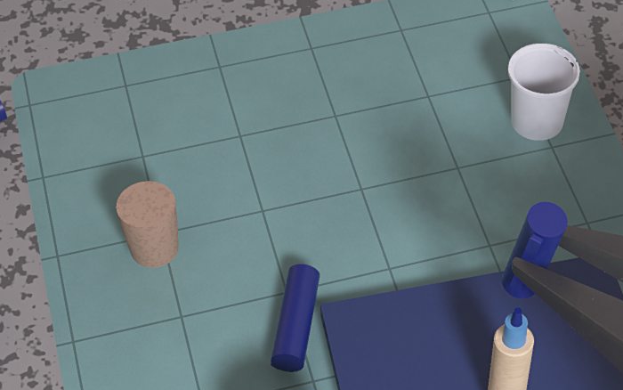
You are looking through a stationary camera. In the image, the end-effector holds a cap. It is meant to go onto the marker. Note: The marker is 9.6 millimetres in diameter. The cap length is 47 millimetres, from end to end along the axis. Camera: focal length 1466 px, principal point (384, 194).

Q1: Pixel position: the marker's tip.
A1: (518, 310)
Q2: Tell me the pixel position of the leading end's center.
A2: (520, 282)
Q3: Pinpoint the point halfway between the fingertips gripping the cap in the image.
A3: (527, 245)
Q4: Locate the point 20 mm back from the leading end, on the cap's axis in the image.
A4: (531, 256)
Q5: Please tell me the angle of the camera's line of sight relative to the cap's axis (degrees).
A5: 30
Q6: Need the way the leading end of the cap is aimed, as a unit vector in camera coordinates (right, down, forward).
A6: [-0.12, 0.51, 0.85]
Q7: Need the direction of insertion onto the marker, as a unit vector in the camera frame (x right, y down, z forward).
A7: [-0.01, 0.62, 0.78]
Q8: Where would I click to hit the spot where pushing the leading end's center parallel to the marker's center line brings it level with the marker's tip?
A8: (518, 296)
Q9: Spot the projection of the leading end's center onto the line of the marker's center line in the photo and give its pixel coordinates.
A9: (520, 295)
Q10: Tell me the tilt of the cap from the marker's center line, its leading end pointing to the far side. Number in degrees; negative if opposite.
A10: 6
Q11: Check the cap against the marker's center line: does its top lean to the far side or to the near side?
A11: near side
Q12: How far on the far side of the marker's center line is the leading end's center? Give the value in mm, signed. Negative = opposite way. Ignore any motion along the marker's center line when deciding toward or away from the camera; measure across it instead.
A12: 6.3
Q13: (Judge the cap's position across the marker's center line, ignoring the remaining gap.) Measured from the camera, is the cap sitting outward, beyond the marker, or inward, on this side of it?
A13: Outward
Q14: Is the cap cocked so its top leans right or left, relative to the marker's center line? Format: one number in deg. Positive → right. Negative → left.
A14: 8
